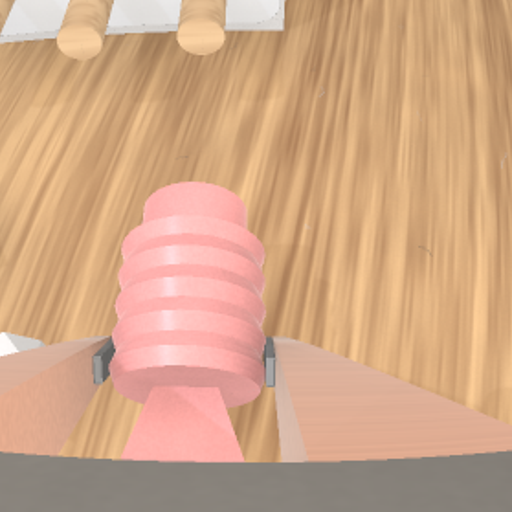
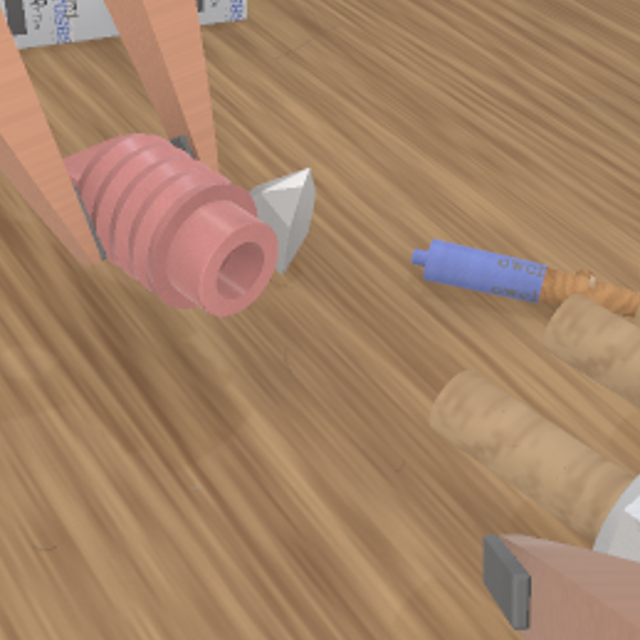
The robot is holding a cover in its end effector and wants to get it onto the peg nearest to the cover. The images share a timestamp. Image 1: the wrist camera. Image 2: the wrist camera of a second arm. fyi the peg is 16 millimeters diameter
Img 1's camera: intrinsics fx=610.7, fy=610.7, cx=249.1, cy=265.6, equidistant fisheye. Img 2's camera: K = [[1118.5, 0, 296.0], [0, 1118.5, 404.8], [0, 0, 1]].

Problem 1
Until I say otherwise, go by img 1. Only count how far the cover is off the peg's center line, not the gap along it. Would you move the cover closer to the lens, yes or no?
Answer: Yes
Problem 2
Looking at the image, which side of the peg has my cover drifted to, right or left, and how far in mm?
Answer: Right, 2.2 mm
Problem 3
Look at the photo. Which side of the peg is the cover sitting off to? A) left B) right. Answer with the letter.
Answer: B
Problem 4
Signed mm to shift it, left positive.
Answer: 2.2 mm
